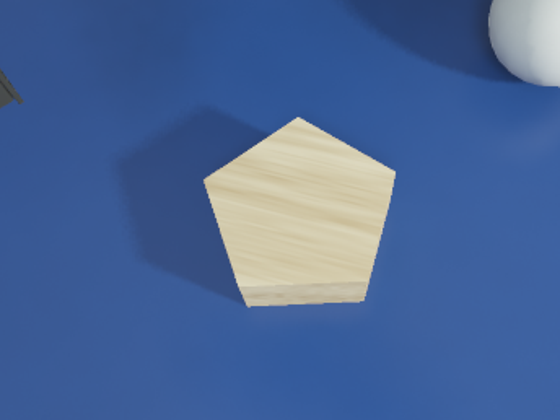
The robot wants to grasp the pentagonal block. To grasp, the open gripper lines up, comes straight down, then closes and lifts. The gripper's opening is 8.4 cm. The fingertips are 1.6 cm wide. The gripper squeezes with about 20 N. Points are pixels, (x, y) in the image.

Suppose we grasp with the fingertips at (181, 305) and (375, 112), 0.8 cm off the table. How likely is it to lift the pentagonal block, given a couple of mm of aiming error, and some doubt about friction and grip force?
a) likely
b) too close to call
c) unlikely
a
